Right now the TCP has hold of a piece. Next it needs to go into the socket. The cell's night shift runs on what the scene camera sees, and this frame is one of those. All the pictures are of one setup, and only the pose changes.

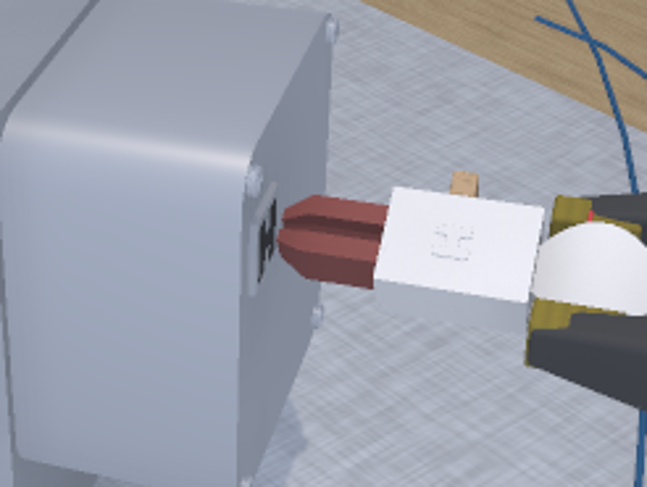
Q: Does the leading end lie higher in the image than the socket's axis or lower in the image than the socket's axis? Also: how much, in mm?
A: 1.7 mm higher

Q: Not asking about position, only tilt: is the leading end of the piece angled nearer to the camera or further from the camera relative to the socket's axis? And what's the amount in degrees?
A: 0.2 degrees further

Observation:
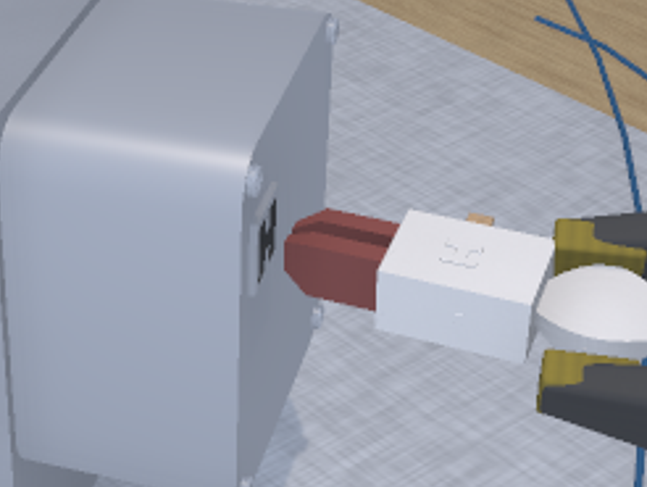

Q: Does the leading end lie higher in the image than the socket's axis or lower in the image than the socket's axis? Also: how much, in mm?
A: 0.5 mm lower

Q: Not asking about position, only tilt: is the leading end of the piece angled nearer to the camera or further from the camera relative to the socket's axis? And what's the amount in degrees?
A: 4.6 degrees further

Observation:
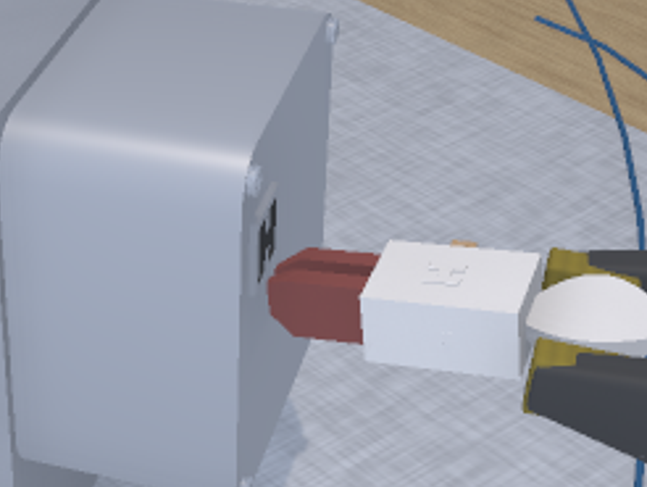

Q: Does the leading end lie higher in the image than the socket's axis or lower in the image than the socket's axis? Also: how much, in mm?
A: 9.1 mm lower

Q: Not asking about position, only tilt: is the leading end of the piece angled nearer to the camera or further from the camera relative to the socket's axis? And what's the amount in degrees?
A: 7.7 degrees further

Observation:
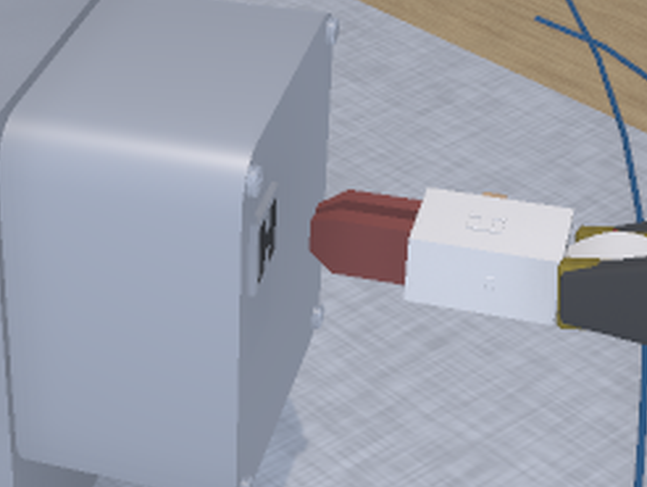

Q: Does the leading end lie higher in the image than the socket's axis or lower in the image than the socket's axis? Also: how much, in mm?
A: 3.9 mm higher

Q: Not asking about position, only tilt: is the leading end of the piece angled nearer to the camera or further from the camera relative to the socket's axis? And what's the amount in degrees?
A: 0.0 degrees

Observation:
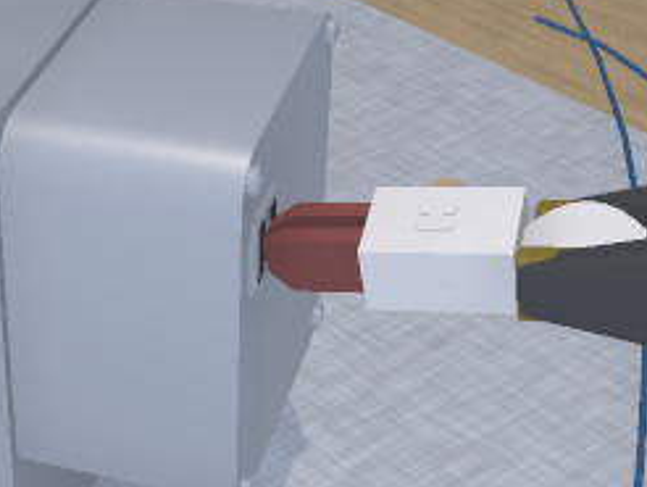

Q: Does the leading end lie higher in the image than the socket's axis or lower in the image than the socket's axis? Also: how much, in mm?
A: 1.2 mm lower

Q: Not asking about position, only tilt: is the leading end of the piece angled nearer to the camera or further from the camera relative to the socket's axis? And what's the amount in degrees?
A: 4.5 degrees further

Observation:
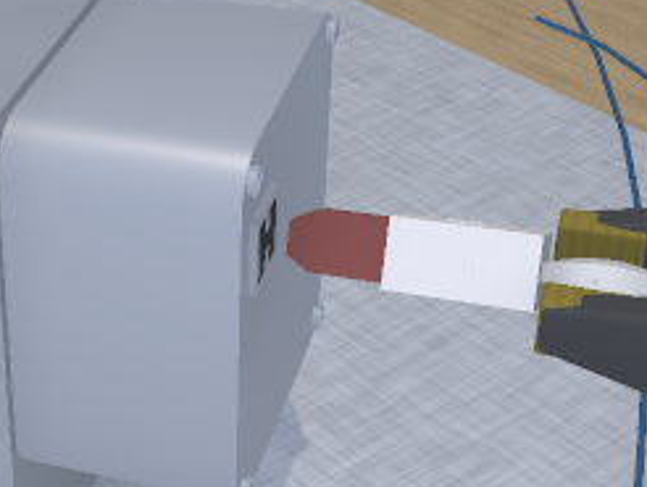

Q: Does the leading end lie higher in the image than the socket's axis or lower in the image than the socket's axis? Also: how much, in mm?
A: 1.4 mm higher

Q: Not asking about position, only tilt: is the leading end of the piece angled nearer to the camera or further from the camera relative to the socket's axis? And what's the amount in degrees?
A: 1.9 degrees further

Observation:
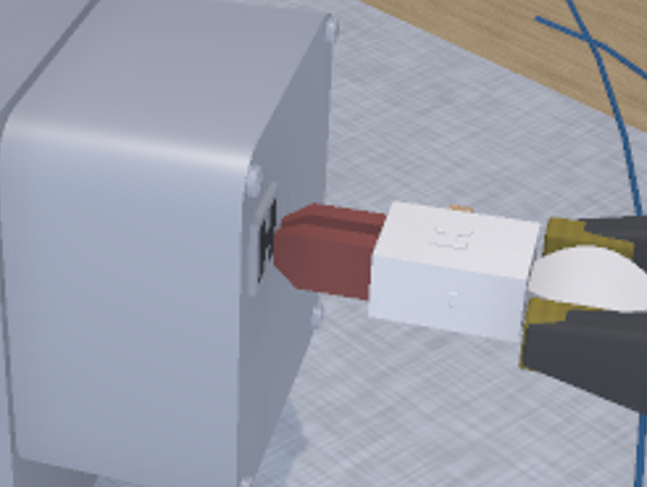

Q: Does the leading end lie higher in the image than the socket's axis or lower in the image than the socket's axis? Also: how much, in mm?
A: 0.0 mm

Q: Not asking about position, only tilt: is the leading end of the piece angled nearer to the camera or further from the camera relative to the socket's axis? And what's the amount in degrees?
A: 0.0 degrees

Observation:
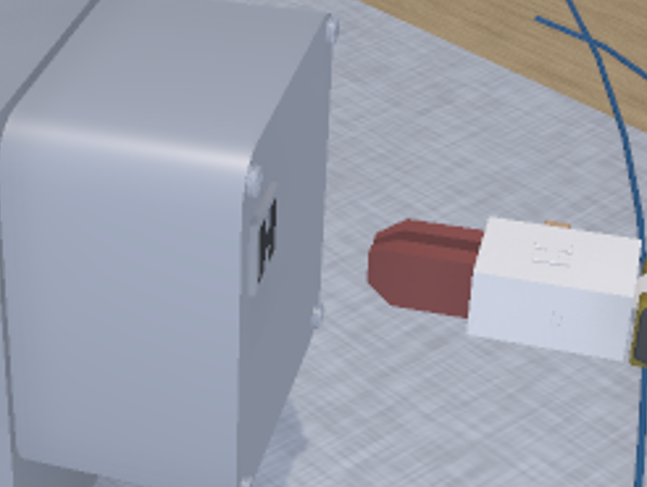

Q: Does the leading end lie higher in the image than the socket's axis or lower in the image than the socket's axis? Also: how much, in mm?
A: 0.2 mm lower

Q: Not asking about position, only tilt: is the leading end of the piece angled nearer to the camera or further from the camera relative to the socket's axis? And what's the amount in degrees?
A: 0.2 degrees nearer
